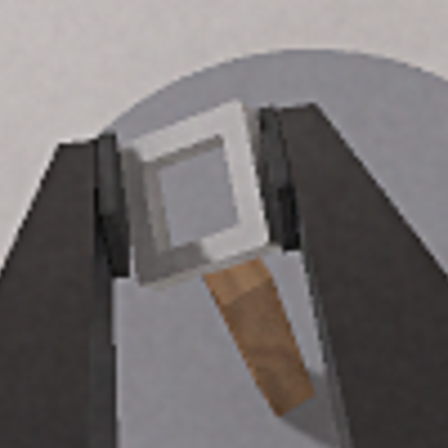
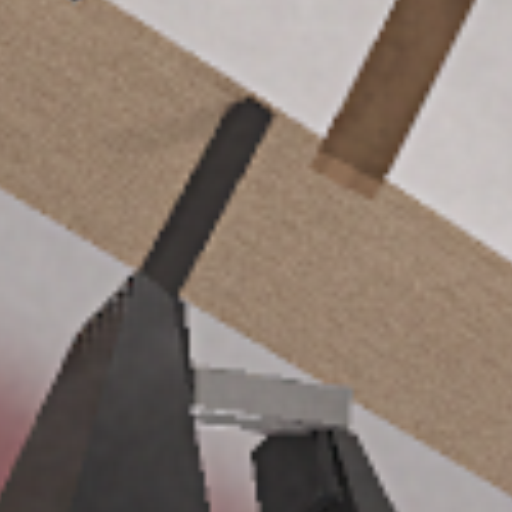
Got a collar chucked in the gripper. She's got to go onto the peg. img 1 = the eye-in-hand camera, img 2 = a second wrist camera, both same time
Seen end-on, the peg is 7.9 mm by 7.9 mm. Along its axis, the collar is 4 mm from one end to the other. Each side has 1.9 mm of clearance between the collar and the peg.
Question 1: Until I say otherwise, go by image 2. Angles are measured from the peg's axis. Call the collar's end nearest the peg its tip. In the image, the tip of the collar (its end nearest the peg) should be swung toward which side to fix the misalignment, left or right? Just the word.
right
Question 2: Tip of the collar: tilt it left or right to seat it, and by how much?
Right by 23°
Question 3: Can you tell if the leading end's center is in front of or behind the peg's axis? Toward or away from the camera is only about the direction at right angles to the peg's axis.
in front
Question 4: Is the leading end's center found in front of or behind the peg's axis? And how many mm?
in front, 1.1 mm
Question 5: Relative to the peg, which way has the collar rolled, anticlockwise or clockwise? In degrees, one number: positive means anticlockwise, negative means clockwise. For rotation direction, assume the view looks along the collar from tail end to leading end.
-22
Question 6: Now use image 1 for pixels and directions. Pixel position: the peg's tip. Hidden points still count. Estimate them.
(233, 269)
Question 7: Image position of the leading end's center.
(206, 199)
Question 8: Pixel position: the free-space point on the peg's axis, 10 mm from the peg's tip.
(222, 242)
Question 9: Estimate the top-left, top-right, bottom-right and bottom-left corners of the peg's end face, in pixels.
(195, 262), (243, 232), (272, 276), (223, 306)
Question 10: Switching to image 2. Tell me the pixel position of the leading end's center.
(236, 383)
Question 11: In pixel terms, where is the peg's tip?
(345, 176)
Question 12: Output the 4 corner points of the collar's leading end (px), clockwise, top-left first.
(122, 378), (196, 364), (356, 387), (272, 399)
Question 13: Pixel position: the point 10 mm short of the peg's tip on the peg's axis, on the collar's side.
(304, 255)
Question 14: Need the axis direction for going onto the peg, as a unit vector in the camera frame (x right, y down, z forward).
[0.47, -0.86, 0.19]
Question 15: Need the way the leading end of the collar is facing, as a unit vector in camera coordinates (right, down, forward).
[0.09, -0.98, 0.19]
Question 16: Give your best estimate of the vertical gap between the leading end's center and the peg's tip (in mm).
25.8 mm
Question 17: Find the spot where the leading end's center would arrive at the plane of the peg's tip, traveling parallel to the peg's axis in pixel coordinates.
(346, 173)
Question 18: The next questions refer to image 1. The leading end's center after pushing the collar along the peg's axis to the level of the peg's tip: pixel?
(238, 274)
